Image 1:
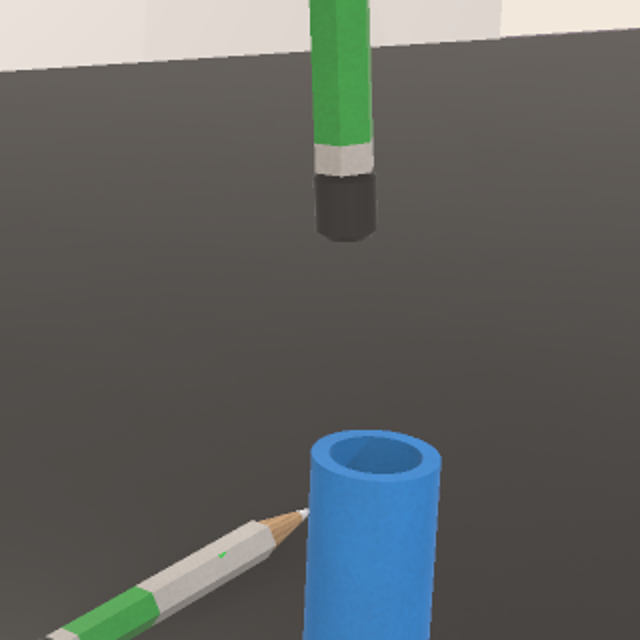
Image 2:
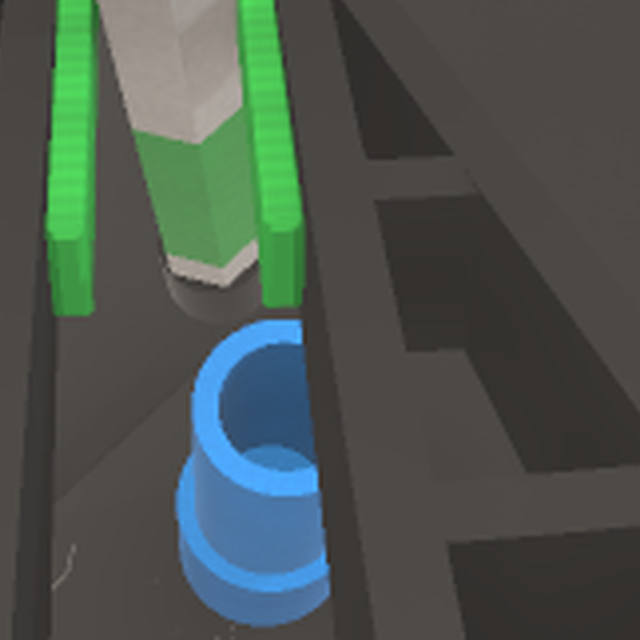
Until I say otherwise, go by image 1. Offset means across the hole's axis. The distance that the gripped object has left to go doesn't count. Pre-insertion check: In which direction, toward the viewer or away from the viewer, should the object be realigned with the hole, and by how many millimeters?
Toward the viewer, 4.0 mm

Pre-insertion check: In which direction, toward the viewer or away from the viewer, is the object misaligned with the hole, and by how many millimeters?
Away from the viewer, 4.0 mm

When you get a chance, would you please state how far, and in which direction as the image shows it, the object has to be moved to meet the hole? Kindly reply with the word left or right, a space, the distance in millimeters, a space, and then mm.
right 5.4 mm

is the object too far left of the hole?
yes

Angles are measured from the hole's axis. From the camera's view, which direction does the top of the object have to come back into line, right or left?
Right

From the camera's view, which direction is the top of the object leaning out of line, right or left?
Left

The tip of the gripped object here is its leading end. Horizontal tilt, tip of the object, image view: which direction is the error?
Right
